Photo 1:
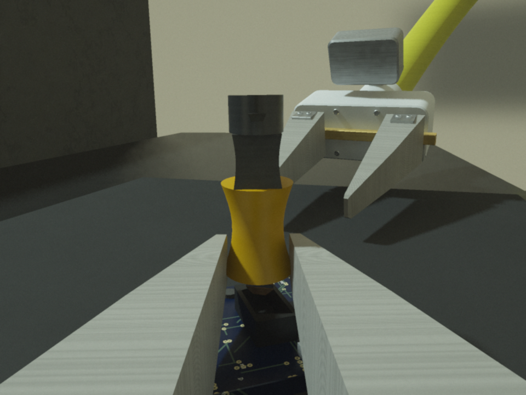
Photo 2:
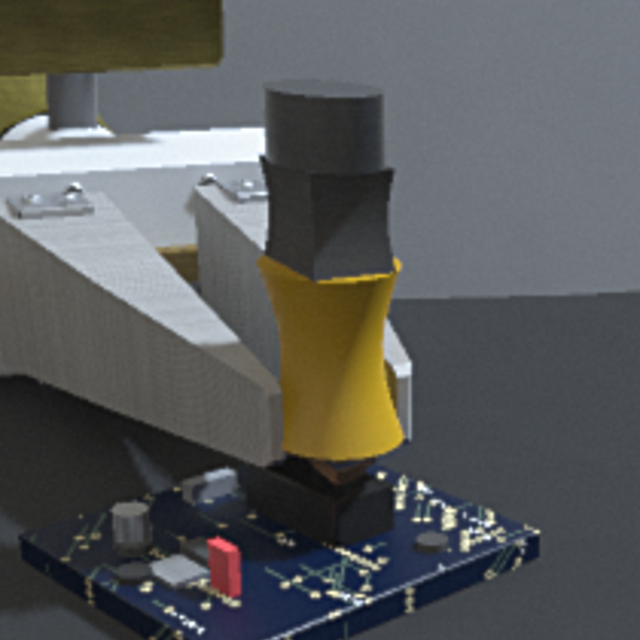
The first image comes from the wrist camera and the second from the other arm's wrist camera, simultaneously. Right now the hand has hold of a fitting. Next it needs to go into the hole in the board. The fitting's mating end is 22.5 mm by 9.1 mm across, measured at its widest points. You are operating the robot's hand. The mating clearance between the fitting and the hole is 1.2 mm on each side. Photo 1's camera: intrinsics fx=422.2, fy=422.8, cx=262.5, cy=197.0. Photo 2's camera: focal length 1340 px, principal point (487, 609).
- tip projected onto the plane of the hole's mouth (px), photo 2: (336, 481)
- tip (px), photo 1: (258, 288)
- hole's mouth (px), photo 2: (317, 473)
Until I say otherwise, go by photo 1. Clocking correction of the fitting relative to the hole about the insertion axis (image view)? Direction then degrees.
CCW 16 deg
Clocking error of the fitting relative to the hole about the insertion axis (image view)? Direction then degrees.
CW 16 deg
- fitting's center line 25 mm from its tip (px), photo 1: (257, 222)
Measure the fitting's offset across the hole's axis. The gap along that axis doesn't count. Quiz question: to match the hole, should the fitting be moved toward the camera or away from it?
Toward it
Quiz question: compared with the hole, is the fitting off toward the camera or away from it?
Away from it
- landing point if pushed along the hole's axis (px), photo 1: (258, 292)
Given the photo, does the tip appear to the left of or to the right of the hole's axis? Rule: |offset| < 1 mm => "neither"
left
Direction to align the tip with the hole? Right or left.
right
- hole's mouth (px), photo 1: (264, 298)
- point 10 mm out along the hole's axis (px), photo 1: (263, 272)
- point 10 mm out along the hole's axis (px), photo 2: (315, 423)
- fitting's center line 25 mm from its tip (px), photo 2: (331, 344)
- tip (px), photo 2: (336, 474)
